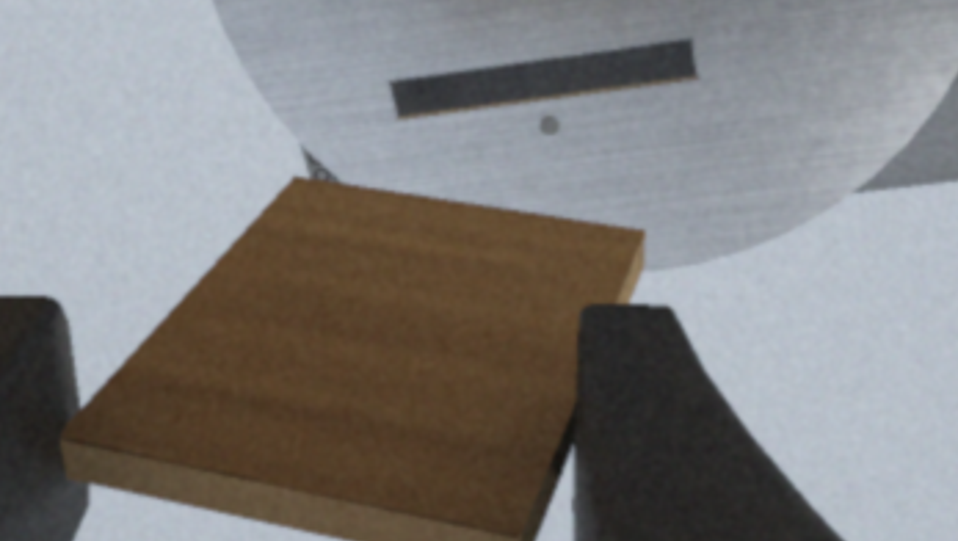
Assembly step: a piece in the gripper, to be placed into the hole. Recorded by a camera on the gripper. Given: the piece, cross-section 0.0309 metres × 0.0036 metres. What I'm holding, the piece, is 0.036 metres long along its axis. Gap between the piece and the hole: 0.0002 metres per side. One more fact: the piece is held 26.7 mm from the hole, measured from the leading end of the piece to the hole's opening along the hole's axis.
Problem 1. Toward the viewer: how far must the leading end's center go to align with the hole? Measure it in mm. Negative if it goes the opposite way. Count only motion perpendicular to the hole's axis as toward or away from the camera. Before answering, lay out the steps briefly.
Leading end at (465, 219), hole at (540, 80)
Gap along the axis ≈ 26.7 mm
Pushed straight in, it lands at (510, 92)
Its miss has a component of 20.9 px away from the viewer
Scale that way ≈ 8.92 px/mm
Offset = 20.9 / 8.92 = 2.3 mm
Final answer: 2.3
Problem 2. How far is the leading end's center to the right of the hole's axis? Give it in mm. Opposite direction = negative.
-2.5
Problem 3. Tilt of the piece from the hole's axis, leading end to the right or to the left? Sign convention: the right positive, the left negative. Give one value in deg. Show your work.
Leading end at (465, 219)
30 mm back along its center line: (318, 445)
If it were straight, that would be at (385, 444)
The difference has a component of 63.6 px to the left
At about 15.41 px/mm, that's 63.6 / 15.41 = 4.1 mm
Its back end leans asin(4.1 / 30) = 8° that way, so its leading end points to the right
Final answer: 8
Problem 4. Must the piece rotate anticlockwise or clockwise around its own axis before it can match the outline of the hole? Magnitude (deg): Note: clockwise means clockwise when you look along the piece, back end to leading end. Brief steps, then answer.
Across its leading end, its midline runs from (297, 192) to (645, 247)
Matched to the hole, that would run from (303, 226) to (642, 211)
So it's rolled about 13° clockwise
Final answer: anticlockwise, 13°
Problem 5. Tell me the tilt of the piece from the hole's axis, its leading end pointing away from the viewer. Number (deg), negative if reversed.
-4
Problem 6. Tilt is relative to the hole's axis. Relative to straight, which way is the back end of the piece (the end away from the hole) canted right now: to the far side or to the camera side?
Far side
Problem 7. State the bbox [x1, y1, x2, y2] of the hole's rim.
[388, 40, 696, 117]
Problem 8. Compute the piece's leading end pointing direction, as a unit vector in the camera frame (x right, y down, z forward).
[0.27, -0.42, 0.87]
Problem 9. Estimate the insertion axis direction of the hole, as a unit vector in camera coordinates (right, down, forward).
[0.12, -0.41, 0.90]
